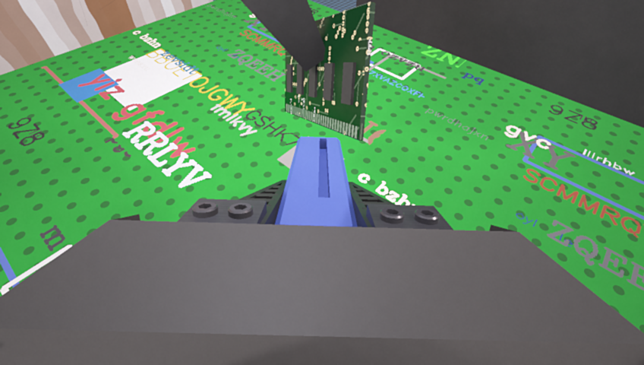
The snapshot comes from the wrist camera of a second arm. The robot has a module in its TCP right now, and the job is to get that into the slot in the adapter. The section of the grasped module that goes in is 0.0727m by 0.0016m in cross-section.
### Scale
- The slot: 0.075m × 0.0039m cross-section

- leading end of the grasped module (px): (314, 122)
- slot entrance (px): (323, 160)
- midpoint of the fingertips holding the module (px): (317, 62)
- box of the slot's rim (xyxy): [318, 138, 330, 197]
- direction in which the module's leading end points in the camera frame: [-0.04, 0.94, 0.33]
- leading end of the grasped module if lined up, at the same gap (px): (325, 120)
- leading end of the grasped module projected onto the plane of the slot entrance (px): (313, 163)
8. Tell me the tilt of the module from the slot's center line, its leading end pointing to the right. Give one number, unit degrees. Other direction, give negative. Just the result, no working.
-1
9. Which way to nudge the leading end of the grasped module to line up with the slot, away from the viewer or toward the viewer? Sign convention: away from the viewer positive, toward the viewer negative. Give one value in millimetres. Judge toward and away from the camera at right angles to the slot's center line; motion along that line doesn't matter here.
4.6
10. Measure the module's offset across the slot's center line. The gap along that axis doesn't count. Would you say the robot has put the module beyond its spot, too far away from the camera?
No
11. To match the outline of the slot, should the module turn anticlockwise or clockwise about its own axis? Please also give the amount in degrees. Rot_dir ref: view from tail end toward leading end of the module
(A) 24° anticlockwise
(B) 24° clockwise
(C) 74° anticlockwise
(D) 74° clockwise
B
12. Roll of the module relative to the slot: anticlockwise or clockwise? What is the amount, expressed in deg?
24° anticlockwise
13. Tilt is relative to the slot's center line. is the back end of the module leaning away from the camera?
yes
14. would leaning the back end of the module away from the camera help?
no
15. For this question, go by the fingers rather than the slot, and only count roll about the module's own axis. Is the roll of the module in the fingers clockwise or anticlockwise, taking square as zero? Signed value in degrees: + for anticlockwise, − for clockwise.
24
